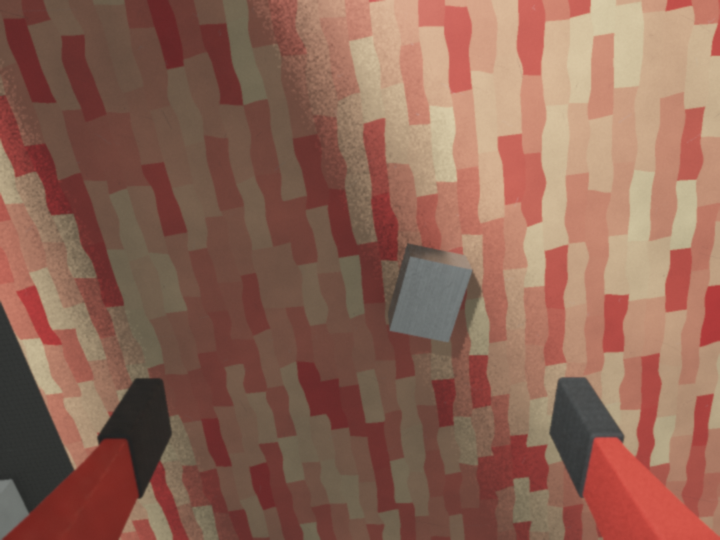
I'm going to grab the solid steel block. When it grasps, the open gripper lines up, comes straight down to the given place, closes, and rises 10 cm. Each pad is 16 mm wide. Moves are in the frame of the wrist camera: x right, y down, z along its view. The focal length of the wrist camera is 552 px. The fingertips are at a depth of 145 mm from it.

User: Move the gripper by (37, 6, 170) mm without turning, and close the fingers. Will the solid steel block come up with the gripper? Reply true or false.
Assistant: false

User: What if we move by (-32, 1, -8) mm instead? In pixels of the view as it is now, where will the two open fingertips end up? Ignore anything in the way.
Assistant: (28, 421) and (436, 420)

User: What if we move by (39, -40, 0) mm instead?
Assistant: (316, 256) and (700, 255)

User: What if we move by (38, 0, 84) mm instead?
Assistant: (330, 356) and (573, 356)

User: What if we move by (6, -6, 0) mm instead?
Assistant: (193, 385) and (577, 385)

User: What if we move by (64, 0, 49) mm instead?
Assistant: (397, 372) and (685, 372)

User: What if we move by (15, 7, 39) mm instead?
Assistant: (253, 399) and (556, 398)

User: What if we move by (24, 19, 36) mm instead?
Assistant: (278, 436) and (586, 435)

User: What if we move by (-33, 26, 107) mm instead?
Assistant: (177, 405) and (398, 405)
